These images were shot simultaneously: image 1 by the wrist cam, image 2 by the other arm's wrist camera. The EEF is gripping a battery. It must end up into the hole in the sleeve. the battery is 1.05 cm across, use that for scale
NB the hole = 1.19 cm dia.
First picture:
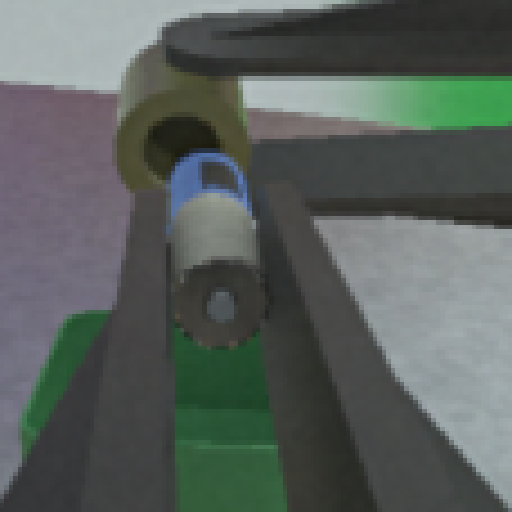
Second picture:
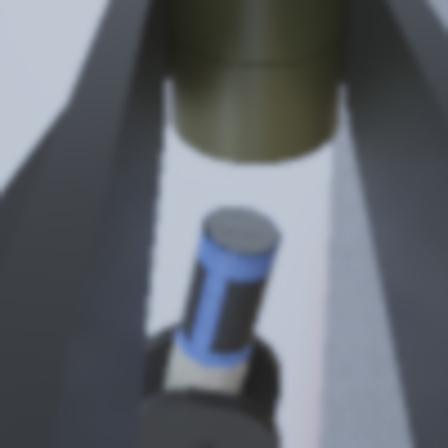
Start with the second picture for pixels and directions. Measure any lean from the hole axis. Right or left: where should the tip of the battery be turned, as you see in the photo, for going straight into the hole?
left
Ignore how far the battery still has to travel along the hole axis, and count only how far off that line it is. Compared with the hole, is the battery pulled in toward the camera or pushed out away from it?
Pulled in
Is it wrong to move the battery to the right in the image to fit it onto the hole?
No
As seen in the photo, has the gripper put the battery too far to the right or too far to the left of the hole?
It has put it too far to the left.
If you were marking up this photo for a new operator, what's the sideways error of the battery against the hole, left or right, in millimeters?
Left, 1.4 mm
